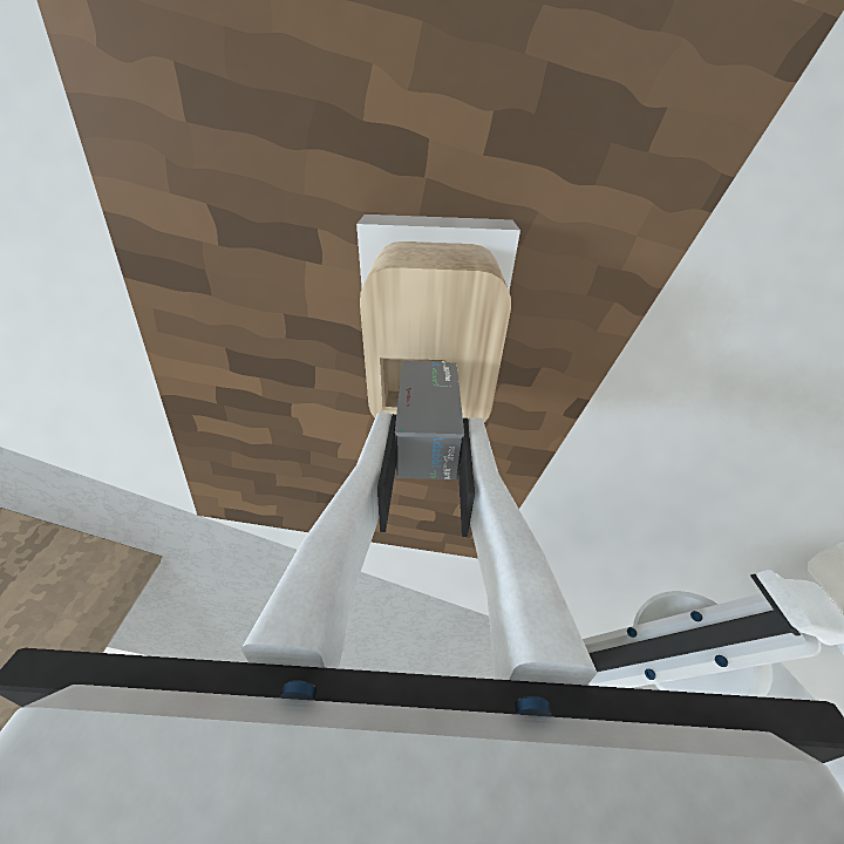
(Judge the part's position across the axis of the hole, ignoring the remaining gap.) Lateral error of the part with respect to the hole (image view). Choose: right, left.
Right
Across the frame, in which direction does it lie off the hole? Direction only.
right
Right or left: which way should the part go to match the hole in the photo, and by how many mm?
Left, 6 mm
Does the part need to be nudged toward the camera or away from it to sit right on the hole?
Away from it
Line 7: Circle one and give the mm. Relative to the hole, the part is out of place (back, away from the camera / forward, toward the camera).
Forward, toward the camera, 5 mm
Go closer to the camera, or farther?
Farther.
